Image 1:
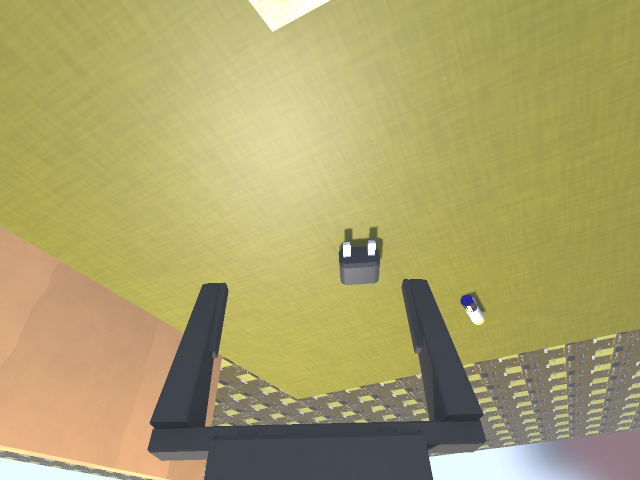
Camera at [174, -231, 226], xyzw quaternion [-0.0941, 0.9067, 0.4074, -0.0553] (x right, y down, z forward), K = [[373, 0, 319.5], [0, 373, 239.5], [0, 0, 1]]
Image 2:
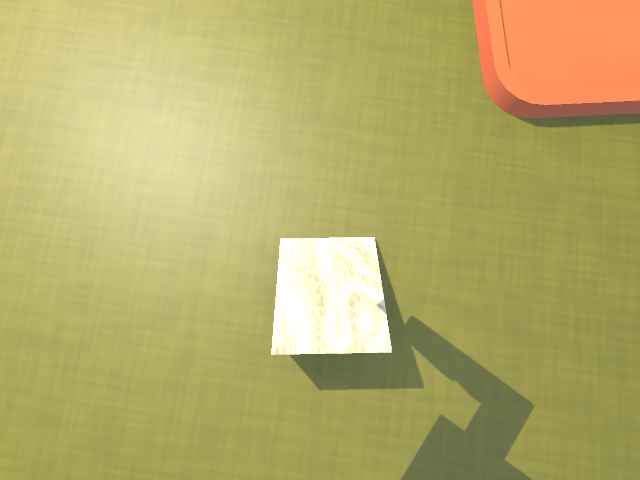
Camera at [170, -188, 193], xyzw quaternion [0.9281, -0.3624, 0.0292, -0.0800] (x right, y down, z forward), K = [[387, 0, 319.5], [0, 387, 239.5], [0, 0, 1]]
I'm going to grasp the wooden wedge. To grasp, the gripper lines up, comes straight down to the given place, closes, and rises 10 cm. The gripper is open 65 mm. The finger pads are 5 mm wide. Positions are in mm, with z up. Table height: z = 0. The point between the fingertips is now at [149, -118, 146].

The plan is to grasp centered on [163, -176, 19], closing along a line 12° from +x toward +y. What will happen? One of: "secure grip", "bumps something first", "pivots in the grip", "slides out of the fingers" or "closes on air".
slides out of the fingers
